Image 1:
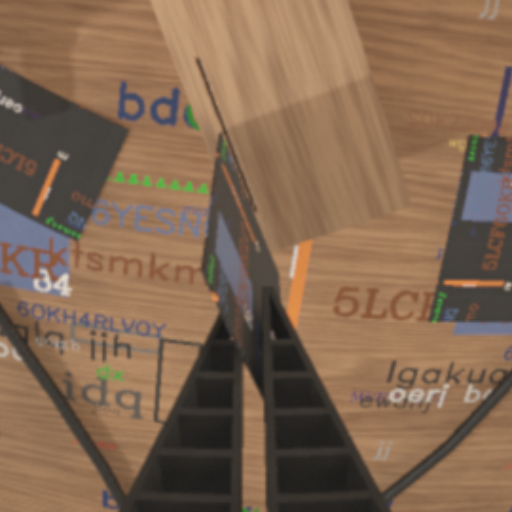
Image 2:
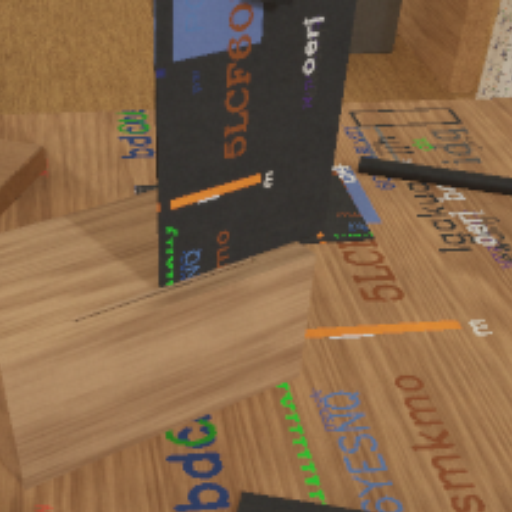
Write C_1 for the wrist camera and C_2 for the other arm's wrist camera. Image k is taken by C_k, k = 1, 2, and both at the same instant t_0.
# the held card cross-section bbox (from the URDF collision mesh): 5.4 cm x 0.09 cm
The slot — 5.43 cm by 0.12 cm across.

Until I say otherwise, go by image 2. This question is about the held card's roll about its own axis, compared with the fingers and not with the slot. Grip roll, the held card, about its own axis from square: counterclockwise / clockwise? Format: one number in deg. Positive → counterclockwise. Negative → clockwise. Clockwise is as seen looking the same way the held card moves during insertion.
20
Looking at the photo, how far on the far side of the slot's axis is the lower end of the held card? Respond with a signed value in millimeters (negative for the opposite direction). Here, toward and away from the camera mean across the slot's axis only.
13.0
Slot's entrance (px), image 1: x=227, y=138
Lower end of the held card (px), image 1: x=250, y=205
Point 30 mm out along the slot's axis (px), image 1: x=223, y=174
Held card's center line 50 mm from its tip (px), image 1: x=249, y=285
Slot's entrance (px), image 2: x=168, y=287
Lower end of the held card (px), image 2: x=245, y=258
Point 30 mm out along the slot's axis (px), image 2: x=166, y=166
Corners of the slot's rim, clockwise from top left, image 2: x=77, y=317, x=248, y=259, x=251, y=261, x=79, y=319
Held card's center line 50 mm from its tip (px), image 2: x=259, y=40
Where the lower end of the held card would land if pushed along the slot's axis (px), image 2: x=245, y=264
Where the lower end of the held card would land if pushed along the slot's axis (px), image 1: x=250, y=203
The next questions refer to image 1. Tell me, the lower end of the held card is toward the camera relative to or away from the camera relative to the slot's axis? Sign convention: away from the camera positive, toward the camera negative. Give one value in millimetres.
22.4
